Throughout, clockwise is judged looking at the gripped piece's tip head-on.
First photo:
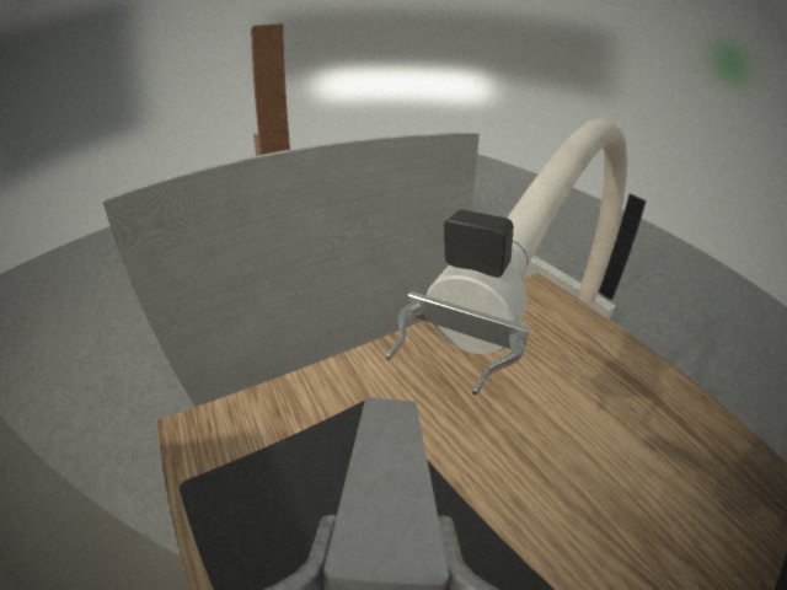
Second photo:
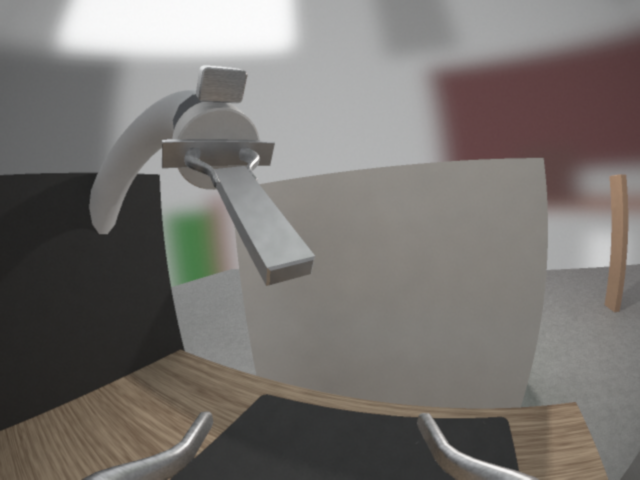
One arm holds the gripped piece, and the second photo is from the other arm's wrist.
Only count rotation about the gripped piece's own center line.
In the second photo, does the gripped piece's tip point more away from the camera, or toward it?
Toward
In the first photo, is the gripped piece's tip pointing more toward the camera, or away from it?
Away
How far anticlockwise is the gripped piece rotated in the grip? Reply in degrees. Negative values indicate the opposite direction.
5.5
